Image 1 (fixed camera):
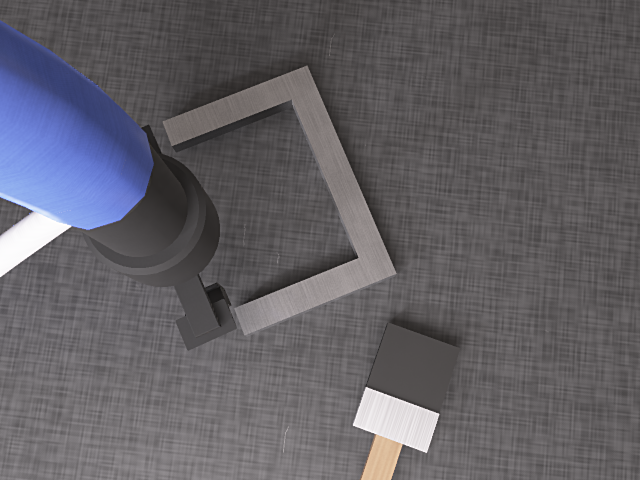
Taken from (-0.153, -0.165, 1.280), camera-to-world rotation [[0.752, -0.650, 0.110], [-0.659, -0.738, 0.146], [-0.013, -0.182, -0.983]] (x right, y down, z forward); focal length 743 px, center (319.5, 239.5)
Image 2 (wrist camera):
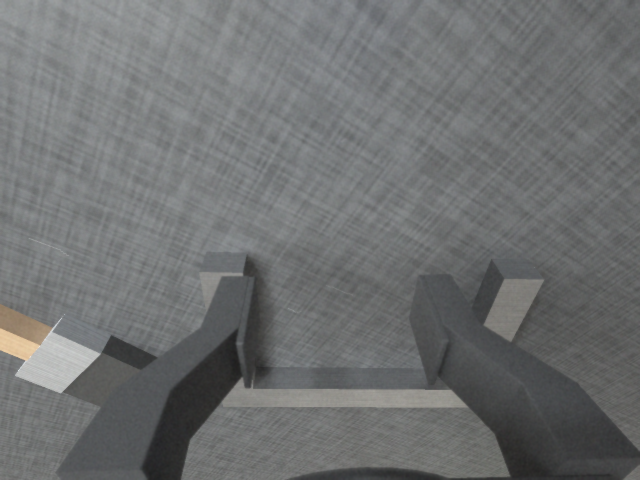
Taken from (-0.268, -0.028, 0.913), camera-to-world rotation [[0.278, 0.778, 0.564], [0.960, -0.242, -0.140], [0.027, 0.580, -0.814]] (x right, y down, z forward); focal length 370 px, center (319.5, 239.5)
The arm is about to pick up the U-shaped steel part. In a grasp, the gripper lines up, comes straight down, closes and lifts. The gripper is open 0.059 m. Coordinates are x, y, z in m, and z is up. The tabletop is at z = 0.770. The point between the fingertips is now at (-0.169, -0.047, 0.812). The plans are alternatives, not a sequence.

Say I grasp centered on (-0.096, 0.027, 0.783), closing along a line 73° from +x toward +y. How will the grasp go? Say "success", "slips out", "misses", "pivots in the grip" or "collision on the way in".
slips out

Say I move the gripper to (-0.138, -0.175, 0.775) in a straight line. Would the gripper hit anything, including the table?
Yes

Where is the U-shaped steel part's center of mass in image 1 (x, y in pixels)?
(299, 190)

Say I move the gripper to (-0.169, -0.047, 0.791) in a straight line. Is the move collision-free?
Yes
